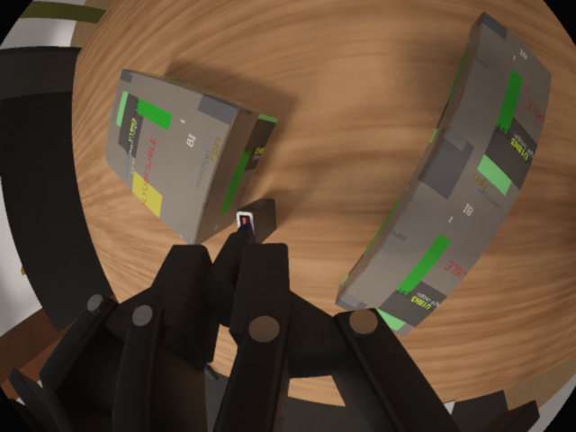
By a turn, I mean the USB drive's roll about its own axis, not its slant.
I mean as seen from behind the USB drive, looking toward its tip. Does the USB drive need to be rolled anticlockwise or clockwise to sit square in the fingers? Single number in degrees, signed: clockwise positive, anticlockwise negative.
8
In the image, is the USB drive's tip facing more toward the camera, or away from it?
Away
